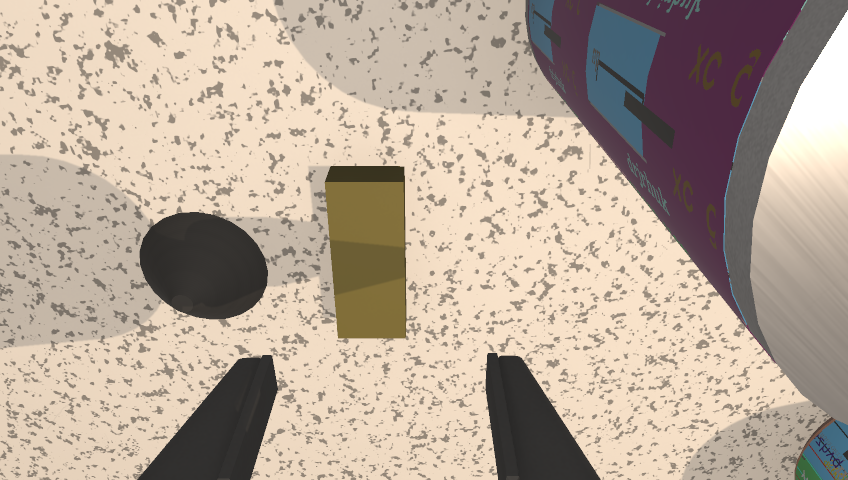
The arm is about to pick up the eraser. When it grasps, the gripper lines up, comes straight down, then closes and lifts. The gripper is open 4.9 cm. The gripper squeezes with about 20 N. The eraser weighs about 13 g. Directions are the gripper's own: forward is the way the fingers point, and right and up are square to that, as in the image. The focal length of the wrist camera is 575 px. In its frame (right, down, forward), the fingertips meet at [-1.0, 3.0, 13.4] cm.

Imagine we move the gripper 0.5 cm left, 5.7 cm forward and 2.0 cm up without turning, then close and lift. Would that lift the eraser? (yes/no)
yes

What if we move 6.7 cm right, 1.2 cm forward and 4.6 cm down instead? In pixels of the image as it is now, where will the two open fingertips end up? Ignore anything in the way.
[536, 463] and [705, 462]

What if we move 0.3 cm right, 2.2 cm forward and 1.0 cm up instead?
[300, 281] and [490, 280]

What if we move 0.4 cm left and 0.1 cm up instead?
[259, 368] and [470, 366]

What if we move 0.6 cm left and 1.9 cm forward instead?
[267, 321] and [454, 320]

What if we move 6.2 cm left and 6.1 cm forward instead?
[127, 245] and [277, 244]

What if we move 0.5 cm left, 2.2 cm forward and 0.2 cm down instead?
[275, 321] and [457, 319]
